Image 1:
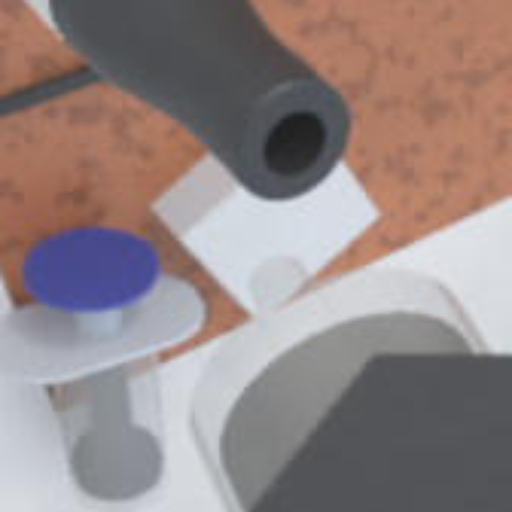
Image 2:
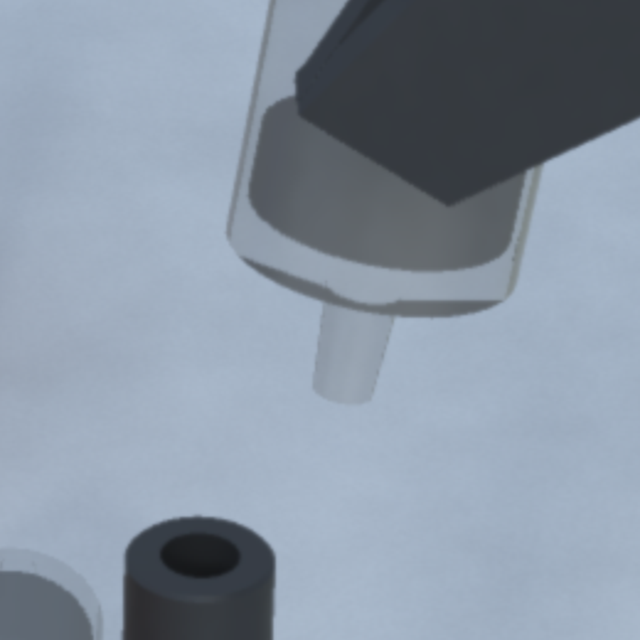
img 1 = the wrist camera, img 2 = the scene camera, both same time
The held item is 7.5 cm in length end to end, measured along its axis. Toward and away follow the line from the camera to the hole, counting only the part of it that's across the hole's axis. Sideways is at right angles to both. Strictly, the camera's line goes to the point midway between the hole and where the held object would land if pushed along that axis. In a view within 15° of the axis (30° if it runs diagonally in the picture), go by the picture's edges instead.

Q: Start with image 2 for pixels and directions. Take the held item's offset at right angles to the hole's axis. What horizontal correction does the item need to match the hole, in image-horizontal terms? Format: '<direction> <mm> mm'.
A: left 11 mm

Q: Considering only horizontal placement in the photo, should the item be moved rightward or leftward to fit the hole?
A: It should be moved leftward.

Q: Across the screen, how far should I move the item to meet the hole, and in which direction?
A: 11 mm to the left

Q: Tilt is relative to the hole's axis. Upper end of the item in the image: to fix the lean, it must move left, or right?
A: left

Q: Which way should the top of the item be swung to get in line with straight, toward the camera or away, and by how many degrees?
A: Toward the camera, 7°

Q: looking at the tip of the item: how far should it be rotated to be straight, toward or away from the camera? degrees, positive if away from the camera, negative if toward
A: +7°

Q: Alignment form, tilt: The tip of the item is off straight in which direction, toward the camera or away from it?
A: The tip is off straight by 7° toward the camera.
